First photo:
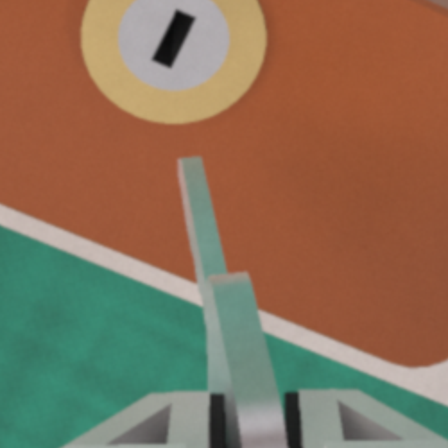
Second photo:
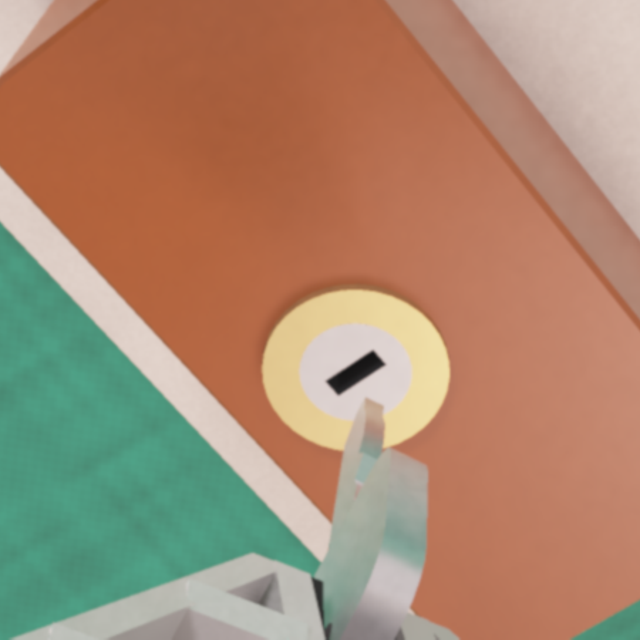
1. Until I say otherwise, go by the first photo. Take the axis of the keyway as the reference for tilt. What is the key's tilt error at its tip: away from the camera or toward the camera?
The tip is off by 8° toward the camera.

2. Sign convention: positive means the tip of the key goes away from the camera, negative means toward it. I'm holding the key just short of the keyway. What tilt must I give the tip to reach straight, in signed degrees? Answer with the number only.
8

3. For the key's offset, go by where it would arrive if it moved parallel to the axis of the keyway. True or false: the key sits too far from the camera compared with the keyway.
True

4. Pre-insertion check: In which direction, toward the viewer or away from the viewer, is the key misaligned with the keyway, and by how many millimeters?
Away from the viewer, 6.6 mm

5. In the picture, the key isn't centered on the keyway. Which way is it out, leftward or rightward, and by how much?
Rightward, 2.1 mm

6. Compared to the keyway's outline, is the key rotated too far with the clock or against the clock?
against

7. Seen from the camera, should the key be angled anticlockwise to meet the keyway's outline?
No

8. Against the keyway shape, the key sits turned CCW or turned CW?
CCW

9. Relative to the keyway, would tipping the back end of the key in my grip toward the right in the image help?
No

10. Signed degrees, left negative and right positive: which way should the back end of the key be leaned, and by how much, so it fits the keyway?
-8°
